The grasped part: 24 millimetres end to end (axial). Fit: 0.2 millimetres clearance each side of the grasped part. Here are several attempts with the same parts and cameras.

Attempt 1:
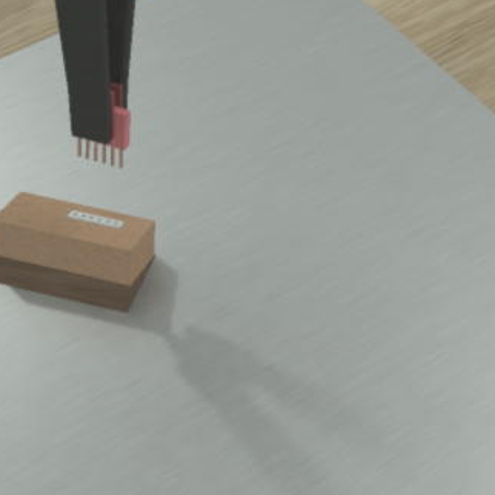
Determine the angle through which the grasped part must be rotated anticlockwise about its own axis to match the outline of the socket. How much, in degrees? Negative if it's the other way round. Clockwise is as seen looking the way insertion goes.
3
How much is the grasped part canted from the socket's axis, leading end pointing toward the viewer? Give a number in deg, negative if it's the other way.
-1
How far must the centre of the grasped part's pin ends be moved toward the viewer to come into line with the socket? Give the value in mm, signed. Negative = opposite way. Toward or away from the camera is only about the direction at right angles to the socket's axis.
-5.9

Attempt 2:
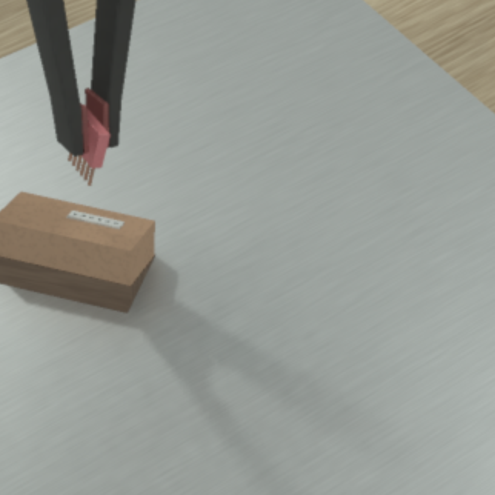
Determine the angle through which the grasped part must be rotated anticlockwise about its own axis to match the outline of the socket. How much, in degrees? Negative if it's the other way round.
40
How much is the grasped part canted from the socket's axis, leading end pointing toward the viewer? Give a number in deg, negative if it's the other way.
-2
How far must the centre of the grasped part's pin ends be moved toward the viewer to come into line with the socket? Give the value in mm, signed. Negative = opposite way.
-0.9

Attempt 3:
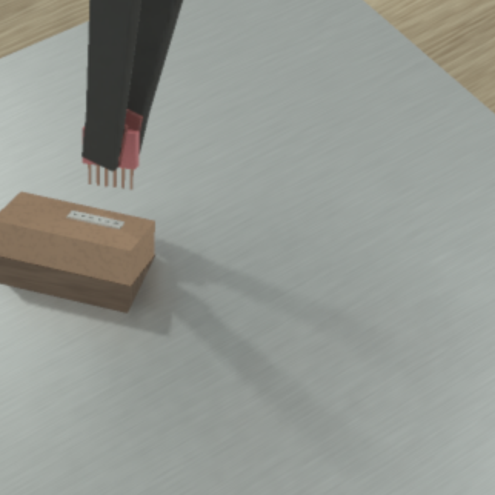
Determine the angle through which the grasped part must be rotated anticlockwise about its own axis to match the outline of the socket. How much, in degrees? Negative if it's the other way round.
-6
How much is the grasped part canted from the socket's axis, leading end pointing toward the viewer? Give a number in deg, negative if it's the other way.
11
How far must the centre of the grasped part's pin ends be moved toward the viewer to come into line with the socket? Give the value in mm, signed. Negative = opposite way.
13.0
